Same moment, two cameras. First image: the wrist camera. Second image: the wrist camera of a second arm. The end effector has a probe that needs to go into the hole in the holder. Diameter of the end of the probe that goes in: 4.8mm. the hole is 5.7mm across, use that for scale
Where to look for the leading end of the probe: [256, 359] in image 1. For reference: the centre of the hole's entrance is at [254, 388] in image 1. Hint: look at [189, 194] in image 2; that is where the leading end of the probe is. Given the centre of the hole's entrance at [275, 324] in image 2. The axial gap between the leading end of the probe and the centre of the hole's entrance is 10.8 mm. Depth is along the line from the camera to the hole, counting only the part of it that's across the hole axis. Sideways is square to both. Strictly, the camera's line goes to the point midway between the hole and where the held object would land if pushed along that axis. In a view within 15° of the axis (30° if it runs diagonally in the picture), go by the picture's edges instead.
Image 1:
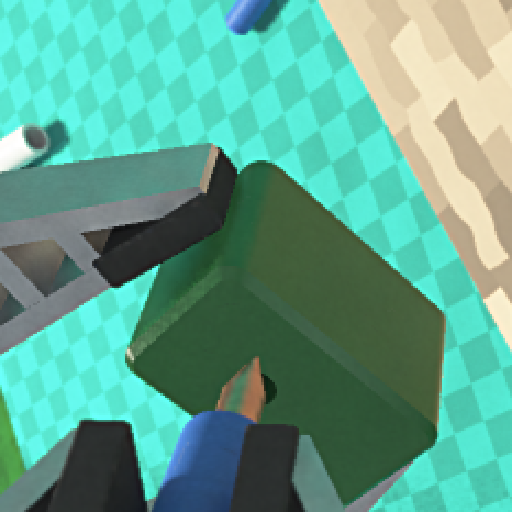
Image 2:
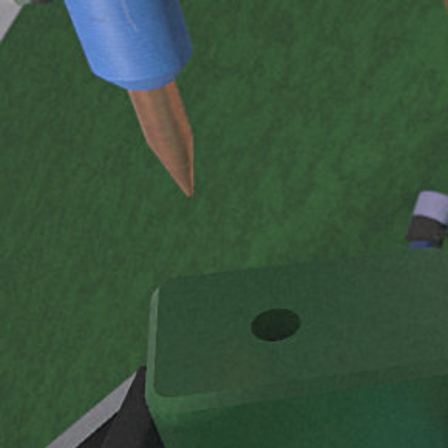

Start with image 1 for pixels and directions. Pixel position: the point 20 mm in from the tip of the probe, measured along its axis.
[218, 474]
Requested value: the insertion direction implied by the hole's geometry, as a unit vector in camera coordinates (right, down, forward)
[0.07, -0.69, 0.72]
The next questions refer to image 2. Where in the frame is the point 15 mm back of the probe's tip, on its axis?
[145, 65]
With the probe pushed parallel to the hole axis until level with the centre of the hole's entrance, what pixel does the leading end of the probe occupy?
[211, 270]
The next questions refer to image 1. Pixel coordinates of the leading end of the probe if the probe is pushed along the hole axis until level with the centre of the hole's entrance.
[270, 303]
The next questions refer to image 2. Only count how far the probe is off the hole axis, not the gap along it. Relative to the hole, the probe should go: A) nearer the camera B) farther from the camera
A
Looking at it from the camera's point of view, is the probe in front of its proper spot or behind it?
behind
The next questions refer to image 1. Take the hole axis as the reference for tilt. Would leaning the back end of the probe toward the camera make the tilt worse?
Yes
